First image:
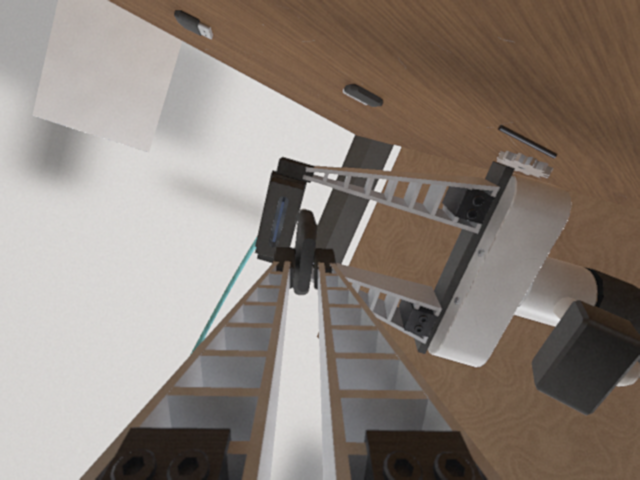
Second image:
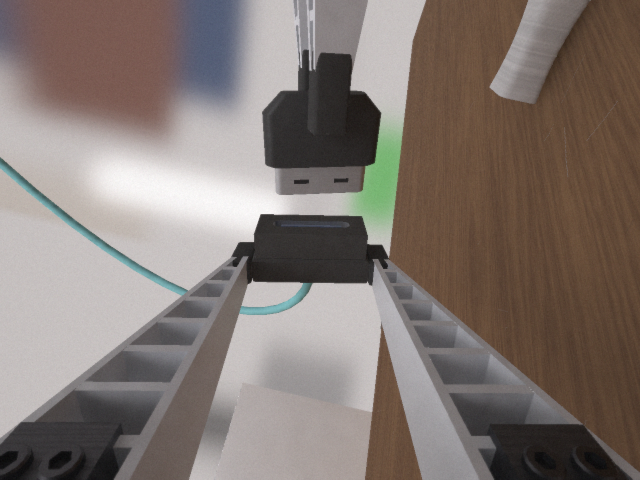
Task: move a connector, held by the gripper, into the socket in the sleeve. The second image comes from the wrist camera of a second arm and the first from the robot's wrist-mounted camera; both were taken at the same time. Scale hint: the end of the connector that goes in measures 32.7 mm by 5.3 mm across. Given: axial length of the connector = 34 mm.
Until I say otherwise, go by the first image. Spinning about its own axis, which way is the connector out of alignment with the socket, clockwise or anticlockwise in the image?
It's out anticlockwise.
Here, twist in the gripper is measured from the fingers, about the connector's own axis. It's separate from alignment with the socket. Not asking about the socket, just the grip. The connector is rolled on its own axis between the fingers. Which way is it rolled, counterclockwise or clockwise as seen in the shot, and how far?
Clockwise, 5°
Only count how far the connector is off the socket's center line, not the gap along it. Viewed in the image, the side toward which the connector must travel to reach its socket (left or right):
Left
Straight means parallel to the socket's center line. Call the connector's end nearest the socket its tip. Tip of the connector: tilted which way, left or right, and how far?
6° to the left
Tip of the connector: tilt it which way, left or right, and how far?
6° to the right
